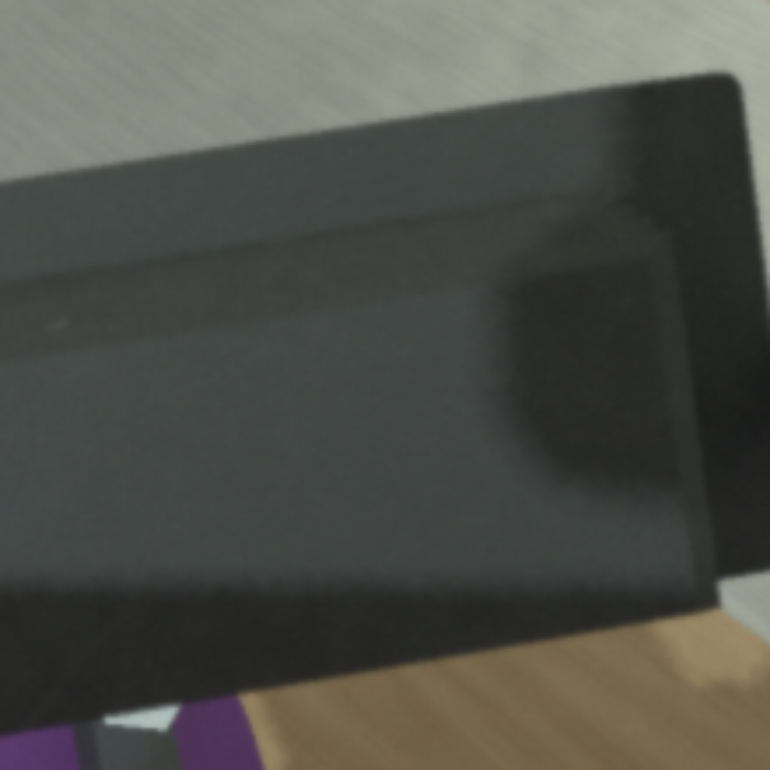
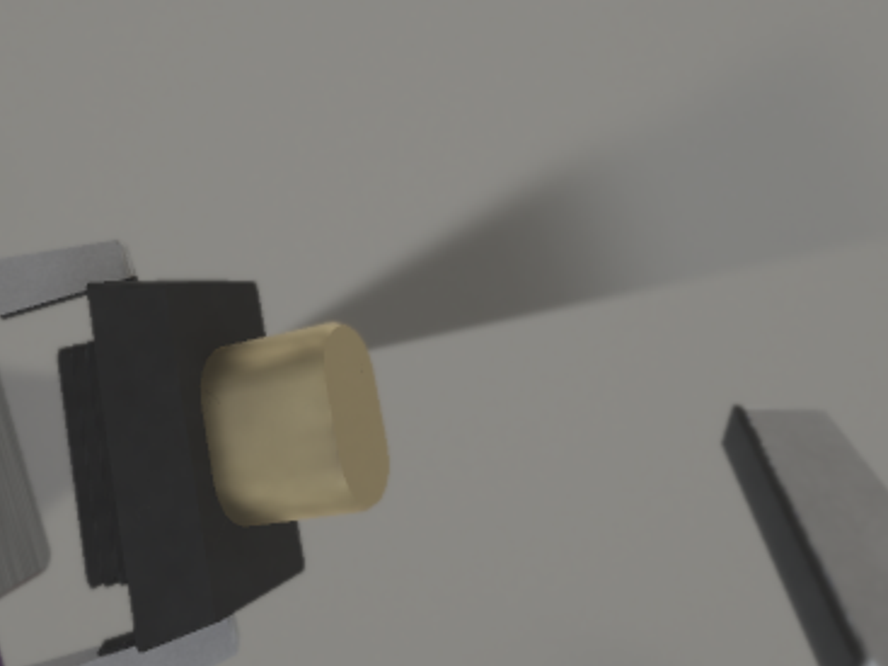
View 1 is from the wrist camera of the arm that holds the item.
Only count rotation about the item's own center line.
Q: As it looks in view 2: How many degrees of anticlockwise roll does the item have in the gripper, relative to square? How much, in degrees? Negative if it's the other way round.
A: -10
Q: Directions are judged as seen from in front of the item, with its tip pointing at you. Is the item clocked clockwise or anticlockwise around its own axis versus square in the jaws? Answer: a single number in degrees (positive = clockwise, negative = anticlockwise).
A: 10
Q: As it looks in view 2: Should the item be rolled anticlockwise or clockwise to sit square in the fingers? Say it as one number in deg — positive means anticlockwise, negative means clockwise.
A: 10
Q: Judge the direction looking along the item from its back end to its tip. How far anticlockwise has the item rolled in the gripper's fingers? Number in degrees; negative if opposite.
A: 10
